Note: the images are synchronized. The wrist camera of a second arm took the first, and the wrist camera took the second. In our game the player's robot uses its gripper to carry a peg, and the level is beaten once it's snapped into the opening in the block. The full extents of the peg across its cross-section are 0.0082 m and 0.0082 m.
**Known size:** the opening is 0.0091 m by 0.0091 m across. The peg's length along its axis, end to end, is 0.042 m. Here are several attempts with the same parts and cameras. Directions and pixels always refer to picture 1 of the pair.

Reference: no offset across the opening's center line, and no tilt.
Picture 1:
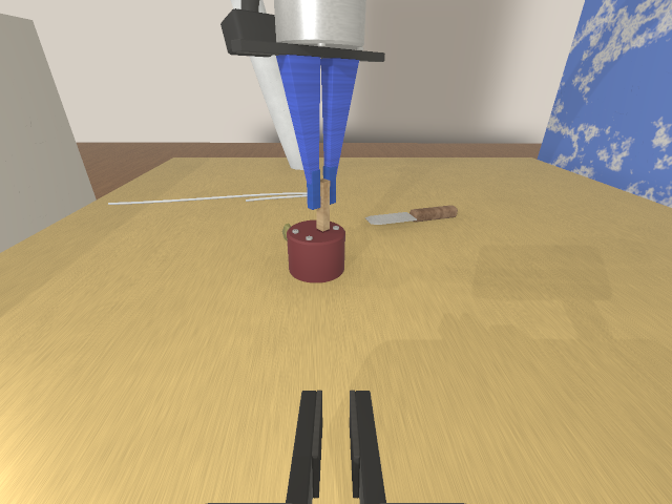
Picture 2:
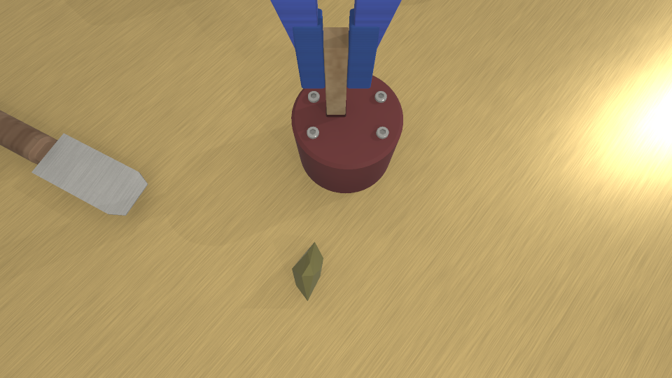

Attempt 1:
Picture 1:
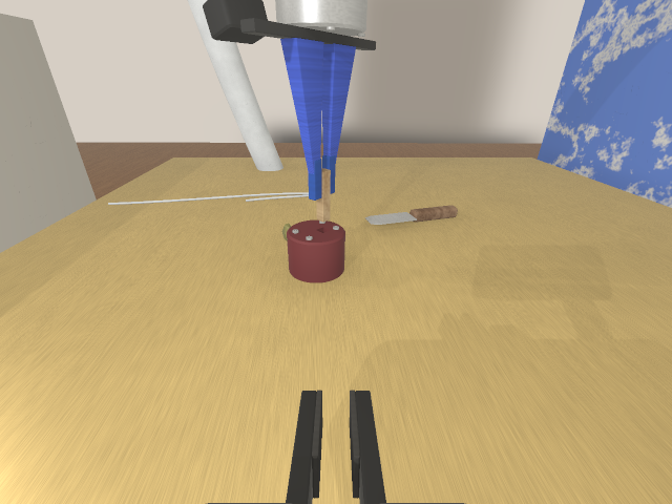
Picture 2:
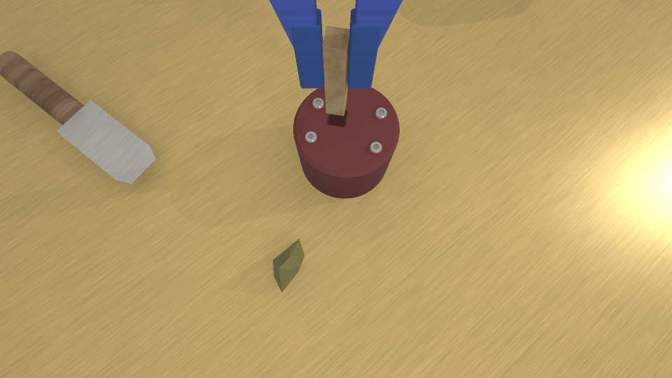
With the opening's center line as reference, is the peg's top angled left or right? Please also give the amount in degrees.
0°

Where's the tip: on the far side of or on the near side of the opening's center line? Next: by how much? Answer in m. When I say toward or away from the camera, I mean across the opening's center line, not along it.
0.000 m

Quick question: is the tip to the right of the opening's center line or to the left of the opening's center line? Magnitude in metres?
0.000 m

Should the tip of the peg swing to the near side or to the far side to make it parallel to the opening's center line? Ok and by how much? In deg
0°

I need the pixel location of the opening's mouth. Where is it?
(323, 230)

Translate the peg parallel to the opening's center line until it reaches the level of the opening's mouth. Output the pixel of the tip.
(323, 229)

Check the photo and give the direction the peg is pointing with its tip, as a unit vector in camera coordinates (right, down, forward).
[-0.02, 0.88, 0.47]
